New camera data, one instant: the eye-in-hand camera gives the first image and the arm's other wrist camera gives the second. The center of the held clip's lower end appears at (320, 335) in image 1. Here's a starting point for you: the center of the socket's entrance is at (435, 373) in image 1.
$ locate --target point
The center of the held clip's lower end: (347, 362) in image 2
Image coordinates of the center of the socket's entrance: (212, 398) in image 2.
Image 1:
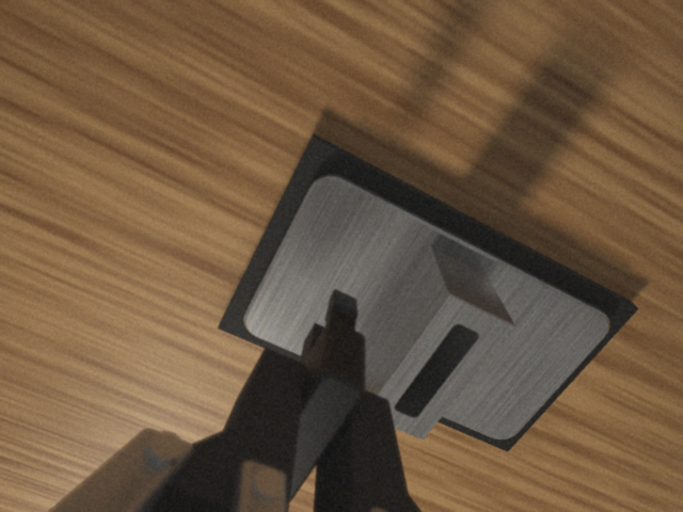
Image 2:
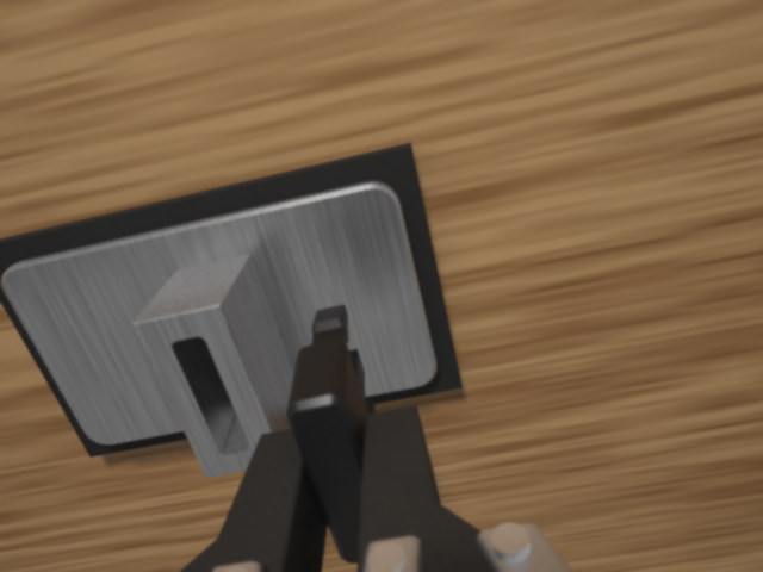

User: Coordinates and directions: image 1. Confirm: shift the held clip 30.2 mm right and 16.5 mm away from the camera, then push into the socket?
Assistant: Not yet. Tilt the held clip's back end 2° right, pivoting on its leading end. Then make that move, and push it straight in.

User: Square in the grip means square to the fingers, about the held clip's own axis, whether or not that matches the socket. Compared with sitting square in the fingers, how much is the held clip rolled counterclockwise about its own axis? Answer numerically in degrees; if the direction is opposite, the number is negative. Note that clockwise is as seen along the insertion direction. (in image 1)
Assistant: 0
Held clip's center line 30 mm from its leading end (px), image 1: (308, 413)
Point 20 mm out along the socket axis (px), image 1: (448, 425)
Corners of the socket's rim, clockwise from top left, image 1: (456, 322), (481, 334), (416, 419), (392, 409)
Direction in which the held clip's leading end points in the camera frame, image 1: [0.05, -0.40, 0.92]
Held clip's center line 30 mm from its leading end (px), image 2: (343, 451)
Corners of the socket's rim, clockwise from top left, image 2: (169, 342), (203, 335), (251, 450), (220, 455)
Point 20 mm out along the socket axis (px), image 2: (185, 456)
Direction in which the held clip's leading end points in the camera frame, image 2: [-0.04, -0.41, 0.91]
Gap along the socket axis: 0.9 mm
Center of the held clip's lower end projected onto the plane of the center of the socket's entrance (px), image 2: (347, 360)
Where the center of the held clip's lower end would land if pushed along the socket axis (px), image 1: (321, 333)

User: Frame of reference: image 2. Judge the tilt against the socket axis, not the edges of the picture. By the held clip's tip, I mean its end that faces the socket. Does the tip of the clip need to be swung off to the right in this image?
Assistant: Yes.
